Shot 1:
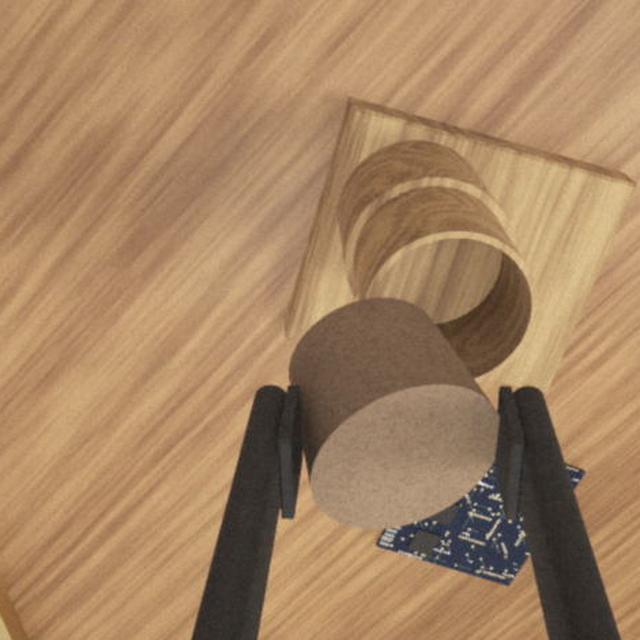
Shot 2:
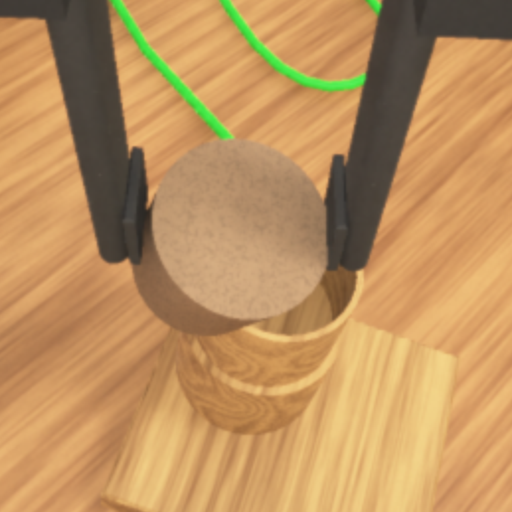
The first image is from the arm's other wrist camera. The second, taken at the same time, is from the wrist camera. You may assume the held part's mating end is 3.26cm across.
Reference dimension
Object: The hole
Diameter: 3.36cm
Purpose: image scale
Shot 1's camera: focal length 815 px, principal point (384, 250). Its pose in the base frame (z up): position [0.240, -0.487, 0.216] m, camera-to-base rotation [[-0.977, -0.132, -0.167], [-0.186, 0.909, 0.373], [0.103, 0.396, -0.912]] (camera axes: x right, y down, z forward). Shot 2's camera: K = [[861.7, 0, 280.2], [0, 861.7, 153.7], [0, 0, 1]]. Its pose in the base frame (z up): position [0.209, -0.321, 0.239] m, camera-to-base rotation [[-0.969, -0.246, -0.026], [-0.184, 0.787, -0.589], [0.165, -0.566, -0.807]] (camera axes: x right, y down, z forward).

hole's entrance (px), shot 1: (451, 313)
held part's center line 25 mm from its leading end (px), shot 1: (406, 455)
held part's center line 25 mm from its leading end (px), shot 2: (242, 227)
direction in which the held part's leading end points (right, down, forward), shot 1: [-0.30, -0.55, 0.78]
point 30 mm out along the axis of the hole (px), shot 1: (482, 395)
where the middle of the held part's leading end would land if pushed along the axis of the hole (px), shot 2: (200, 279)
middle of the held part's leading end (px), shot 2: (204, 263)
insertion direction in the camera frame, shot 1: [-0.10, -0.40, 0.91]
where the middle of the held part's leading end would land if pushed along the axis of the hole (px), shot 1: (362, 340)
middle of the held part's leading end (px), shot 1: (365, 360)
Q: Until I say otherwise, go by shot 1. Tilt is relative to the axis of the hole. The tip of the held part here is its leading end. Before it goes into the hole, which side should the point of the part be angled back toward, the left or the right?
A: It should be angled back toward the right.
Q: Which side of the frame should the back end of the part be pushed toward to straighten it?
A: Left
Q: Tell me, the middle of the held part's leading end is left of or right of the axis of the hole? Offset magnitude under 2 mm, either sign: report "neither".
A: left
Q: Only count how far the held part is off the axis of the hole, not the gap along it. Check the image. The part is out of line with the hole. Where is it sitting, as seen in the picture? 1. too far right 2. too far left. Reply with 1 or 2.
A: 2
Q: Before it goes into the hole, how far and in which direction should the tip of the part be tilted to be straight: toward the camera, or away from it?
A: 14° away from the camera
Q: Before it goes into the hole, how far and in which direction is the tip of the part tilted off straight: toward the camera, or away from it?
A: 14° toward the camera
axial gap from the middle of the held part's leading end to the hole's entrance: 8 mm
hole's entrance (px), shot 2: (284, 264)
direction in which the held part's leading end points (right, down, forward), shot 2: [-0.36, 0.37, 0.86]
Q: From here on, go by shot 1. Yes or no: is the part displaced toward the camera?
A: No
